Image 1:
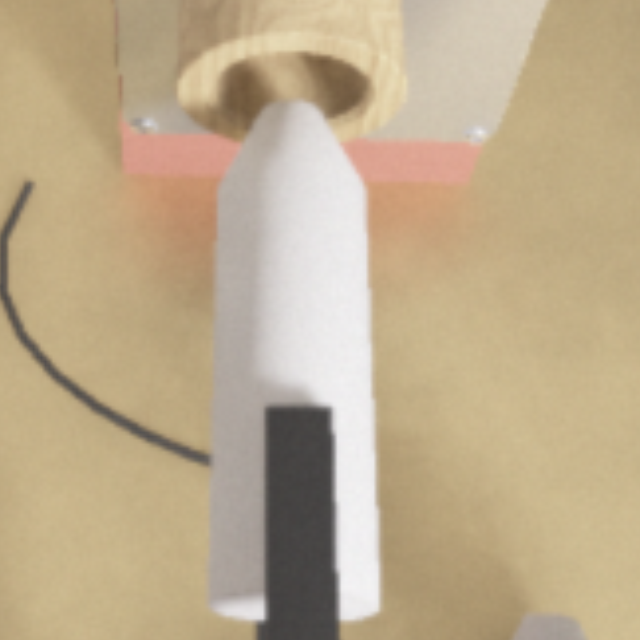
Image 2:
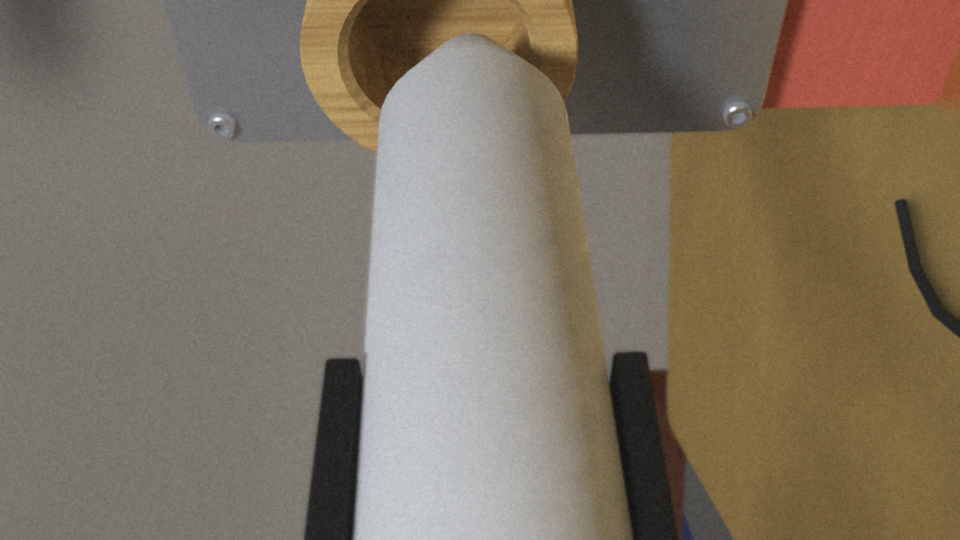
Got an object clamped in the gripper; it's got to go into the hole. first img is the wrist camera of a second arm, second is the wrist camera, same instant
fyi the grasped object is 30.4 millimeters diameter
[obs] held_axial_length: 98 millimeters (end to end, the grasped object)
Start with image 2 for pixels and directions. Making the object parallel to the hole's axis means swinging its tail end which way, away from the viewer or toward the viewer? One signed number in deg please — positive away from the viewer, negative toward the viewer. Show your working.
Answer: Leading end at (470, 64)
50 mm back along its center line: (480, 275)
If it were straight, that would be at (473, 274)
The difference has a component of 1.0 px away from the viewer
At about 4.95 px/mm, that's 1.0 / 4.95 = 0.2 mm
Its tail end leans asin(0.2 / 50) = 0° that way
Answer: 0
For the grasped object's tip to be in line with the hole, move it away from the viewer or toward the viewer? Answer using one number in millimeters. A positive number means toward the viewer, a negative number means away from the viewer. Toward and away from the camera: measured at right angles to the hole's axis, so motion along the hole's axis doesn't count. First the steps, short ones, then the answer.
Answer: Image 2: leading end at (470, 64), hole at (439, 61)
Image 1: leading end at (290, 113), hole at (290, 95)
Let g be the gap along the axis, d the offset away from image 2's camera, and s the offset to the right in image 2
s ≈ 5.4 mm
In image 2 it looks 0.2 mm out along the axis: 0.56 g + 0.83 d - 0.02 s = 0.2
In image 1 it looks 3.9 mm out along the axis: 0.87 g - 0.06 d + 0.49 s = 3.9
Solving: g = 1.4 mm, d = -0.6 mm
Answer: -0.6
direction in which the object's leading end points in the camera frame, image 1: [0.02, -0.83, 0.55]
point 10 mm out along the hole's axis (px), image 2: (438, 96)
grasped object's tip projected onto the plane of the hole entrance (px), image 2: (470, 59)
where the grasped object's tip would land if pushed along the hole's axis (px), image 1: (290, 108)
